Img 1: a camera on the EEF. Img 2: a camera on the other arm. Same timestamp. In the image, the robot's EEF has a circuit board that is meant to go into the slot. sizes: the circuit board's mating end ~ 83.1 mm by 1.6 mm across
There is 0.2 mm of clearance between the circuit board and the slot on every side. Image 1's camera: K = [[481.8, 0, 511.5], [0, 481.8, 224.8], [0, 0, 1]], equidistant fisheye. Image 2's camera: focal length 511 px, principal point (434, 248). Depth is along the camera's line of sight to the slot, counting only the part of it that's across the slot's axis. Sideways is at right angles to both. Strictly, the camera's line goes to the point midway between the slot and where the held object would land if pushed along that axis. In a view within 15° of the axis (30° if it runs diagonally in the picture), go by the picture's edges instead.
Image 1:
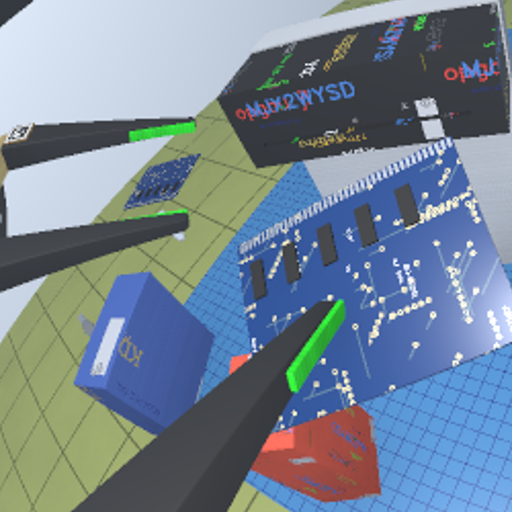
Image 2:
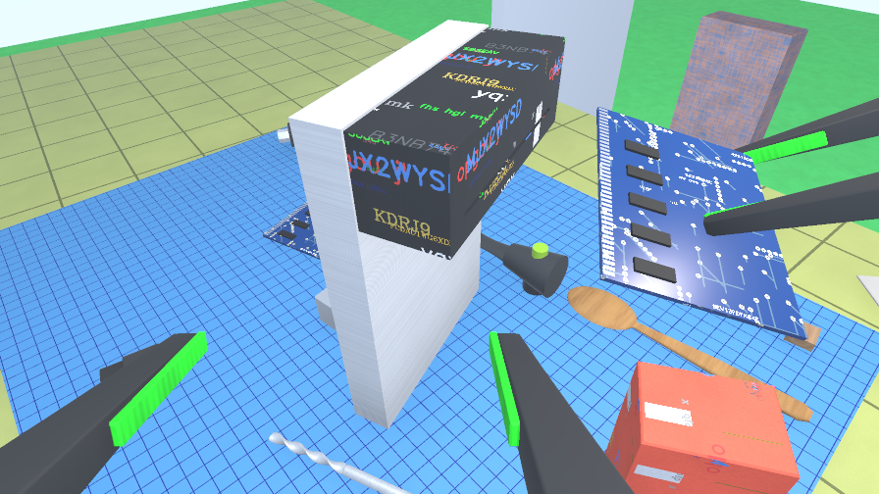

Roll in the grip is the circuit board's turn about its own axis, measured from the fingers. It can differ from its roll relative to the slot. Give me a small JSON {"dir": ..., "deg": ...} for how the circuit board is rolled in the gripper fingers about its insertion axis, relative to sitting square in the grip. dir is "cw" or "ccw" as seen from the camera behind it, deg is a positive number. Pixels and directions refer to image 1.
{"dir": "ccw", "deg": 13}
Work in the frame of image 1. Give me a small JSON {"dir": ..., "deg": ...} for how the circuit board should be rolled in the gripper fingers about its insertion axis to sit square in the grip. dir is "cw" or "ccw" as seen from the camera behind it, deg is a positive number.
{"dir": "cw", "deg": 13}
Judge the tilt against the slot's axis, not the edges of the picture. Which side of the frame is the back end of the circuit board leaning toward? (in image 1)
Right
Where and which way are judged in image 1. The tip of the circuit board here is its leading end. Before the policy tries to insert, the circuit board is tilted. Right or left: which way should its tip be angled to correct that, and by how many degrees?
Right, 25 degrees
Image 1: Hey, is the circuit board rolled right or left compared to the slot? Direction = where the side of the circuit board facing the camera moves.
left
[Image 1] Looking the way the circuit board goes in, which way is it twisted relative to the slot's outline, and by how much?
Counterclockwise, 8°
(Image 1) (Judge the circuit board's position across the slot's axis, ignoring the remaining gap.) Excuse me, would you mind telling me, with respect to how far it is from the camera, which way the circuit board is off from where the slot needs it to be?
Too far from the camera
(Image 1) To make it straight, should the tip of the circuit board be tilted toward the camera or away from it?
The tip should be tilted 2° away from the camera.
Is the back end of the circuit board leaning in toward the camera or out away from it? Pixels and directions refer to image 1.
away
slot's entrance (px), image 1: (358, 128)
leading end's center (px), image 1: (334, 194)
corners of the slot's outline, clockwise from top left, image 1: (266, 143), (466, 110), (467, 115), (268, 146)
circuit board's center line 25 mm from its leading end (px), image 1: (349, 262)
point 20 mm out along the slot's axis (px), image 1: (344, 165)
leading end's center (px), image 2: (598, 180)
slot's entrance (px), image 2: (513, 153)
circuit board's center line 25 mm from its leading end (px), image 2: (667, 201)
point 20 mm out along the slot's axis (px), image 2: (568, 165)
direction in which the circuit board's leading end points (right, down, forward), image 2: [-0.96, -0.28, -0.06]
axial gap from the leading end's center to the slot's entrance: 31.3 mm
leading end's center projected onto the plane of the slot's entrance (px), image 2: (511, 160)
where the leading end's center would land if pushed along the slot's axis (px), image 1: (356, 133)
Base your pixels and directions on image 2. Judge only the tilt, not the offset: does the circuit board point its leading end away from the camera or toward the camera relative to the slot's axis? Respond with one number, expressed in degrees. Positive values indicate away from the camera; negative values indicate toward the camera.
-25
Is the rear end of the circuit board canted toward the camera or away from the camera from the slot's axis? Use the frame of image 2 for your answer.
away
